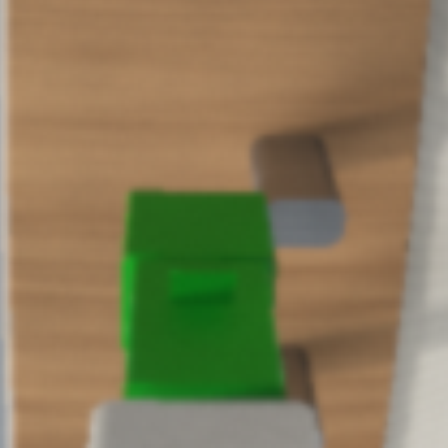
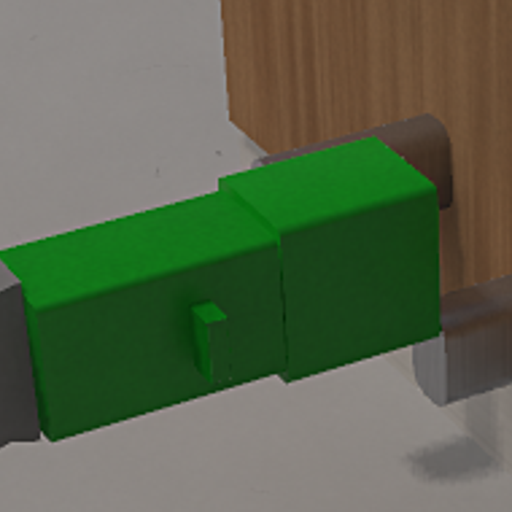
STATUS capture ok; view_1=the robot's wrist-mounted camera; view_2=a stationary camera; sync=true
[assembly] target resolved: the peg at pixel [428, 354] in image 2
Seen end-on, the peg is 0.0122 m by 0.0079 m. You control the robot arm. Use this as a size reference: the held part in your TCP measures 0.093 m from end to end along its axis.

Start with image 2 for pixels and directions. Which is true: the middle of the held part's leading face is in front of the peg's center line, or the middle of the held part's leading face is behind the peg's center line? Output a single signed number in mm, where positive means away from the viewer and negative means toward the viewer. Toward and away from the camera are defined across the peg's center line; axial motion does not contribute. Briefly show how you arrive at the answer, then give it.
Image 2: leading end at (408, 236), peg at (428, 354)
Image 1: leading end at (195, 236), peg at (303, 224)
Let g be the gap along the axis, d the offset away from image 2's camera, and s the offset downward in image 2
s ≈ -13.5 mm
In image 2 it looks -1.7 mm out along the axis: 0.91 g + 0.41 d + 0.01 s = -1.7
In image 1 it looks -1.6 mm out along the axis: 0.47 g + 0.84 d - 0.28 s = -1.6
Solving: g = 1.6 mm, d = -7.3 mm
=> -7.3

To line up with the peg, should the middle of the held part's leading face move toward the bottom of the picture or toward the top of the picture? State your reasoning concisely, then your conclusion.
Leading end at (408, 236), peg at (428, 354)
Gap along the axis ≈ 1.5 mm
Pushed straight on, it lands at (419, 232)
Its miss has a component of 119.2 px toward the top of the picture
Scale that way ≈ 8.83 px/mm
Offset = 119.2 / 8.83 = 13.5 mm
=> Down

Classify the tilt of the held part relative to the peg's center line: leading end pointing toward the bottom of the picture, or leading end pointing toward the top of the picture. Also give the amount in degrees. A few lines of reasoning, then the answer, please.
Leading end at (408, 236)
30 mm back along its center line: (165, 306)
If it were straight, that would be at (165, 306)
The difference has a component of 0.0 px toward the bottom of the picture
At about 9.37 px/mm, that's 0.0 / 9.37 = 0.0 mm
Its tail end leans asin(0.0 / 30) = 0° that way
=> 0°
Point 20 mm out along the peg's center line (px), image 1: (319, 293)
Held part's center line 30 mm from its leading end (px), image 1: (199, 351)
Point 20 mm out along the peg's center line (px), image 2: (274, 402)
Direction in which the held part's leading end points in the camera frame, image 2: [0.86, -0.31, 0.41]
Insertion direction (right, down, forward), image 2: [0.86, -0.31, 0.41]
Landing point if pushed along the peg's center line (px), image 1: (195, 231)
